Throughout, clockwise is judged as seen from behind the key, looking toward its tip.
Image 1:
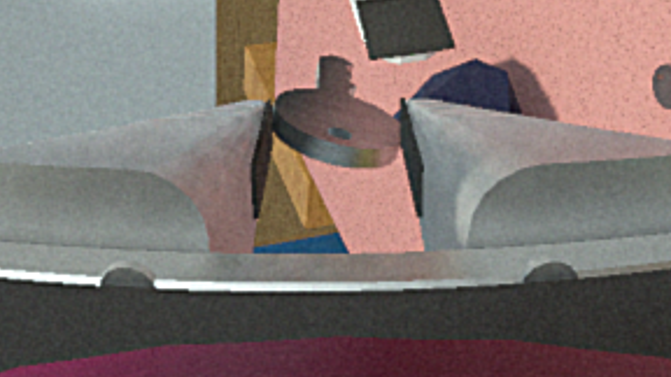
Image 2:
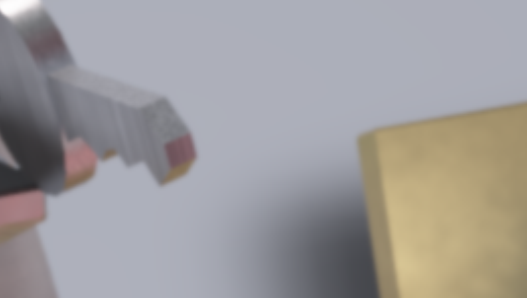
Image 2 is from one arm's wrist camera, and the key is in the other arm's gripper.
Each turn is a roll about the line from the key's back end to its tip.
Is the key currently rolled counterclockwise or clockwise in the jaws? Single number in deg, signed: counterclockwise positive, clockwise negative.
-15
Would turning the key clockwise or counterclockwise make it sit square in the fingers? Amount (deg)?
15° counterclockwise
